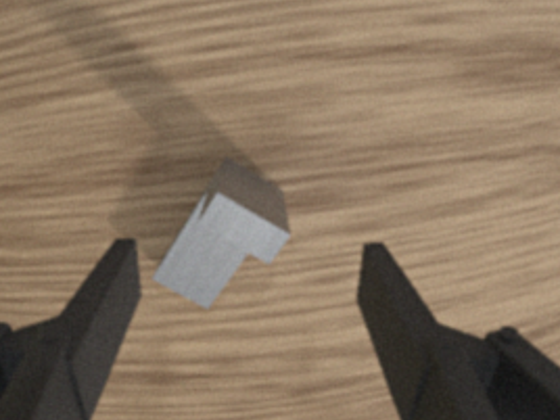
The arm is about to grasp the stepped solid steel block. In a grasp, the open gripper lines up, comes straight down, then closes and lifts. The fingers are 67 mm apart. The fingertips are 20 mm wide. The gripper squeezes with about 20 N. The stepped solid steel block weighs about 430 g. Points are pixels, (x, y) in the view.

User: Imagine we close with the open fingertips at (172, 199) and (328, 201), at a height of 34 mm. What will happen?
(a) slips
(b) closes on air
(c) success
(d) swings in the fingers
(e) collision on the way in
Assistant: c
